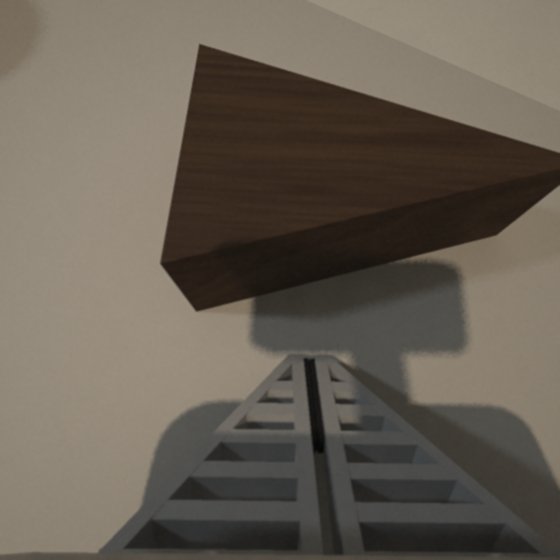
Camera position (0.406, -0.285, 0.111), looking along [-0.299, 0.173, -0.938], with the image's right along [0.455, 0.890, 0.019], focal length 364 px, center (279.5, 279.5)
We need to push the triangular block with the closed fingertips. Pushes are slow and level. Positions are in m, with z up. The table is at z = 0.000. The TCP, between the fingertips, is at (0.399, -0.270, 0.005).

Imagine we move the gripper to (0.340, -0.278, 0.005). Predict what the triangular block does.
It slides, and turns clockwise by about 40° (seen from above).

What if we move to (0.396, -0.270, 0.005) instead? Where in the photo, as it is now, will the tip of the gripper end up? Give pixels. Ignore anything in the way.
(303, 355)

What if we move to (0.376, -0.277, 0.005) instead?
(252, 306)
